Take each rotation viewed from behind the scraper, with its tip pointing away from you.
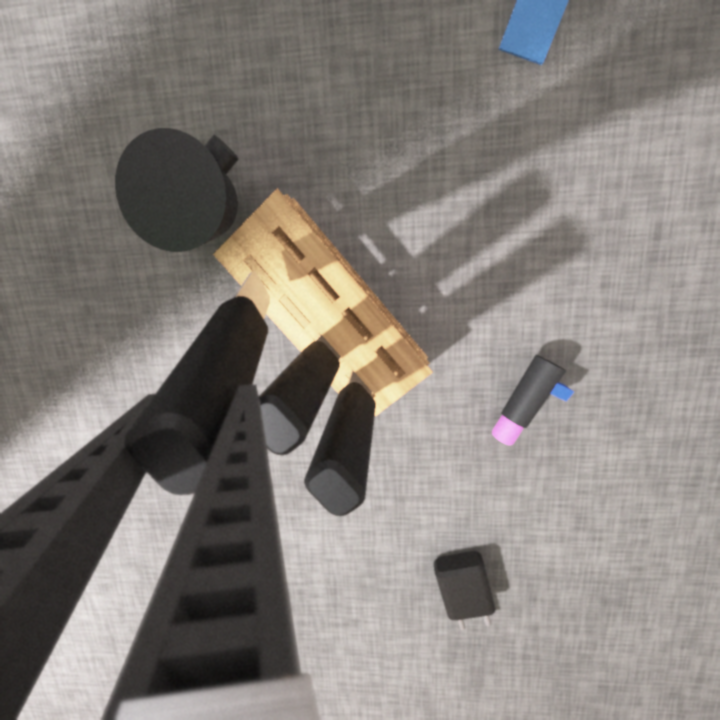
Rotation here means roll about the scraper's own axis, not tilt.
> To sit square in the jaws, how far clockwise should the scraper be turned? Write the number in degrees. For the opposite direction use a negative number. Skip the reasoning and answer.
21

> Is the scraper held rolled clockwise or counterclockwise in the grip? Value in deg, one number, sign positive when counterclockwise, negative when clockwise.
21
